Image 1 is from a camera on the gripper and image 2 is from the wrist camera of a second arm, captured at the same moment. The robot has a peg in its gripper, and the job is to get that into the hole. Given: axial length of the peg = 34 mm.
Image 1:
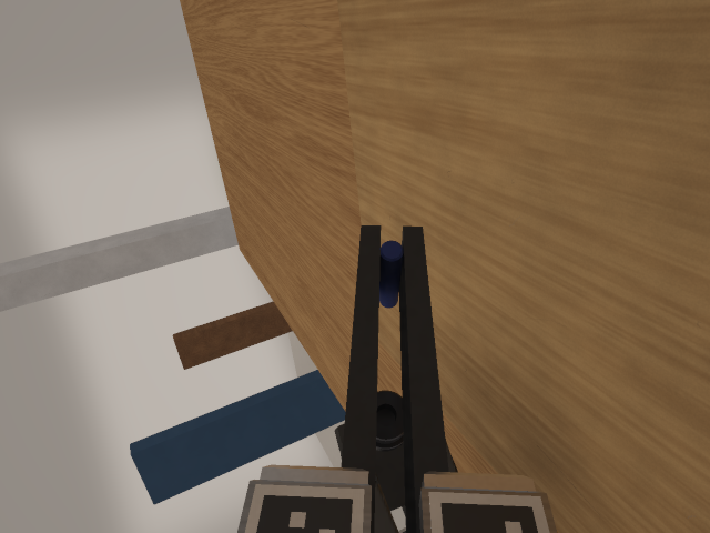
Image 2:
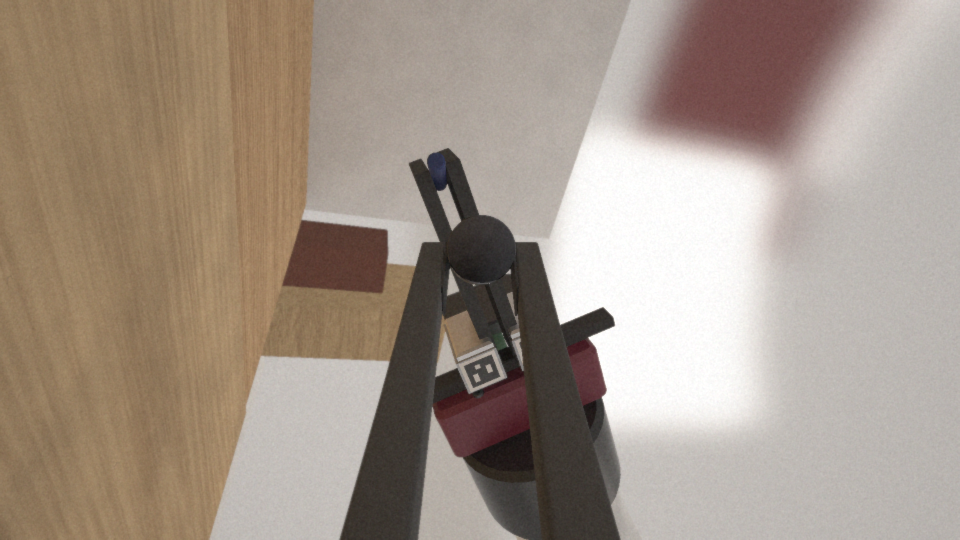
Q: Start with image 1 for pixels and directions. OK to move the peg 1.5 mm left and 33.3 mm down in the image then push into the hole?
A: Yes. It's already straight, so go ahead.
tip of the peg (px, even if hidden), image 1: (388, 299)
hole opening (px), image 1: (385, 414)
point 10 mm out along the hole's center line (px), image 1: (386, 410)
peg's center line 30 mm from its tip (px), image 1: (391, 256)
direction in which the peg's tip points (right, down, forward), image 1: [0.03, 0.44, 0.90]
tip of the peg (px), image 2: (435, 160)
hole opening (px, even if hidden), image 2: (477, 257)
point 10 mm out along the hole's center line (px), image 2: (476, 259)
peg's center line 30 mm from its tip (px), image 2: (439, 181)
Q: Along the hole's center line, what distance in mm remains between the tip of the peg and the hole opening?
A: Can't tell exactly from this far: roughly 0 to 14 mm. A closer look would help.
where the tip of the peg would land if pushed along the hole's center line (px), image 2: (435, 155)
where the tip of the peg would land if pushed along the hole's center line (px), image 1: (388, 306)
